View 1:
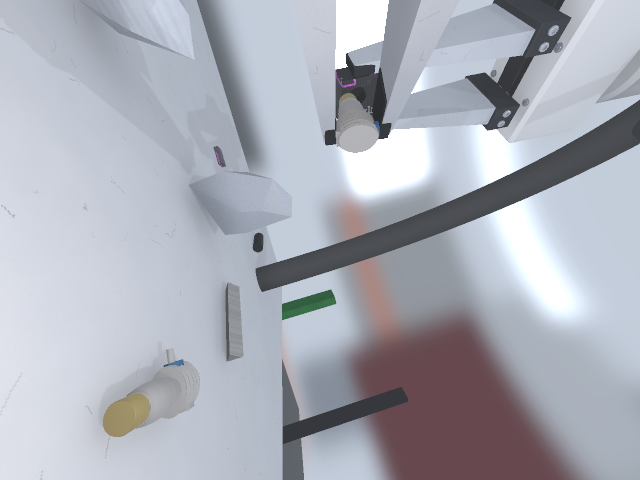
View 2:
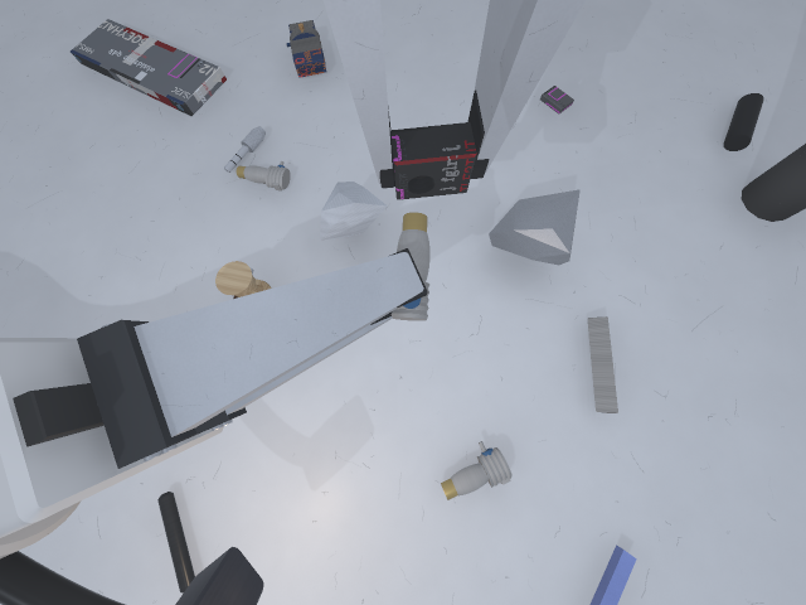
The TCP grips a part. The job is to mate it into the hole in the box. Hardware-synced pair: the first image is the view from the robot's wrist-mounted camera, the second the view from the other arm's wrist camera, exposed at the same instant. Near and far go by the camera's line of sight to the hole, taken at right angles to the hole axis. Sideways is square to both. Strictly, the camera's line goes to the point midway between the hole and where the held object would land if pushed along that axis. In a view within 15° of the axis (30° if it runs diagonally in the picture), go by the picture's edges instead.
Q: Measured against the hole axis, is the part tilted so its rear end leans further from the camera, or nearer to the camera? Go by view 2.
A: further
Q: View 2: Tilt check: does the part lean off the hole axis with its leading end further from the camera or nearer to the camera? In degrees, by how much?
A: nearer, 10 degrees
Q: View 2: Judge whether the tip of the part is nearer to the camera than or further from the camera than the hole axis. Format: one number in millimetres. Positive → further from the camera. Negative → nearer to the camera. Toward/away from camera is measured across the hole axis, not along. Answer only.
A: 8.9
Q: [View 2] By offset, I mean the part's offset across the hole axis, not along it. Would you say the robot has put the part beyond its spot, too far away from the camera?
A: Yes
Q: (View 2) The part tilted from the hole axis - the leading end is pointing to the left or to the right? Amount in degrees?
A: right, 11 degrees
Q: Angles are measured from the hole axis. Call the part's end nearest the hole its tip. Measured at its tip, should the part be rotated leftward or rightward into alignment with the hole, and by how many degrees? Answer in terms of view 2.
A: Leftward, 11°
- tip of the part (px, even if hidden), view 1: (347, 102)
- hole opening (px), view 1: (357, 96)
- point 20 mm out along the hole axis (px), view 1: (368, 114)
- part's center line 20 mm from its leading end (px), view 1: (352, 117)
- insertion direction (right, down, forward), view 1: [-0.25, -0.81, 0.53]
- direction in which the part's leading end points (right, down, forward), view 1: [-0.05, -0.75, 0.66]
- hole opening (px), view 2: (421, 185)
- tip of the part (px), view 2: (415, 216)
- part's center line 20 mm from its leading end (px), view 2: (412, 261)
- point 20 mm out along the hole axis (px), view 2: (427, 227)
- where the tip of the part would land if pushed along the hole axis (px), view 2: (413, 199)
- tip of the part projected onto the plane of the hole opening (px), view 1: (343, 94)
